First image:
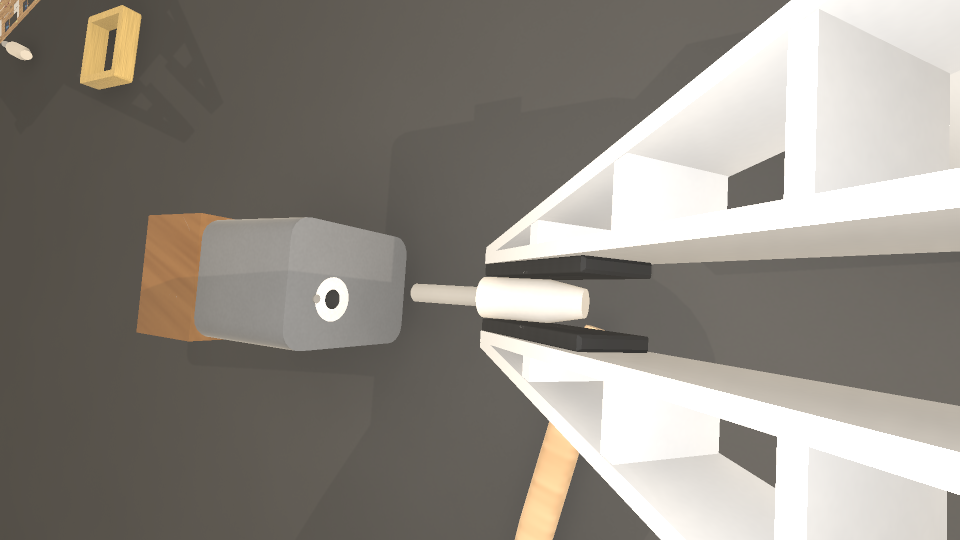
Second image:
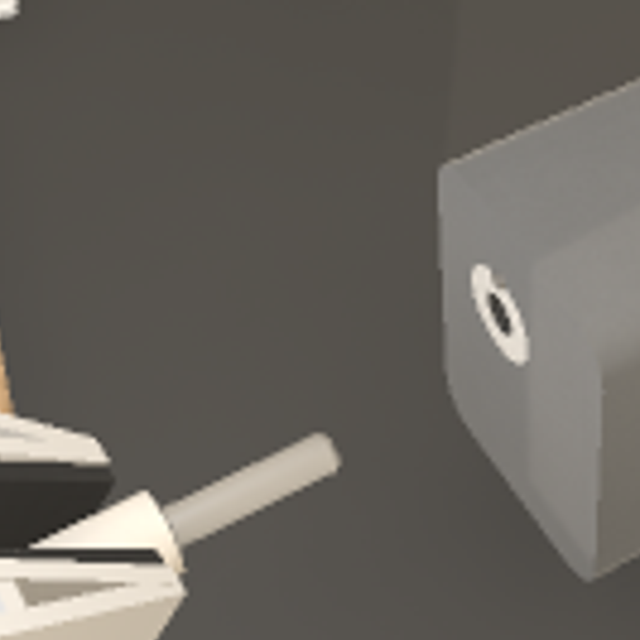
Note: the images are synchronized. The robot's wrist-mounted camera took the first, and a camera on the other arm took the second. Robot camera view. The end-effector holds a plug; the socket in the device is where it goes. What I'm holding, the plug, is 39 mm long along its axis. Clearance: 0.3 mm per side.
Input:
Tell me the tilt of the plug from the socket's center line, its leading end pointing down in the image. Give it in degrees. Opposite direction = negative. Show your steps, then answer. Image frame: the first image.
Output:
Leading end at [414, 292]
30 mm back along its center line: [540, 300]
If it were straight, that would be at [539, 300]
The difference has a component of 0.0 px down in the image
At about 5.14 px/mm, that's 0.0 / 5.14 = 0.0 mm
Its tail end leans asin(0.0 / 30) = 0° that way
Answer: 0

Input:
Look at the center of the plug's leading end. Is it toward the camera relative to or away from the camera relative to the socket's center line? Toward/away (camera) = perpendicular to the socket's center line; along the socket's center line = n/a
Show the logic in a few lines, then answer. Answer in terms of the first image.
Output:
The first image: leading end at [414, 292], socket at [332, 299]
The second image: leading end at [332, 449], socket at [499, 314]
Let g be the gap along the axis, d the offset away from the first image's camera, and s the offset downward in the first image
s ≈ -3.0 mm
In the first image it looks 17.3 mm out along the axis: 0.7 g + 0.71 d + 0.01 s = 17.3
In the second image it looks 19.9 mm out along the axis: 0.95 g + 0.26 d + 0.18 s = 19.9
Solving: g = 20.3 mm, d = 4.4 mm
Answer: Away
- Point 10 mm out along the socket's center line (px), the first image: [364, 301]
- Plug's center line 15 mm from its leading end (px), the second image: [192, 518]
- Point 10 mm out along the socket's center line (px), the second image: [409, 356]
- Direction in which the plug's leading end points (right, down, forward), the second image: [0.83, -0.41, 0.38]
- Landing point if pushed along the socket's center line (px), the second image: [515, 361]
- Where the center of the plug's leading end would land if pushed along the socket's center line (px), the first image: [346, 288]

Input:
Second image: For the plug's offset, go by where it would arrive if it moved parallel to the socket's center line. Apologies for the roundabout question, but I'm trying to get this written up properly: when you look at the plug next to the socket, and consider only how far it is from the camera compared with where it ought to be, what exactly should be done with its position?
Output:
Move it closer to the camera
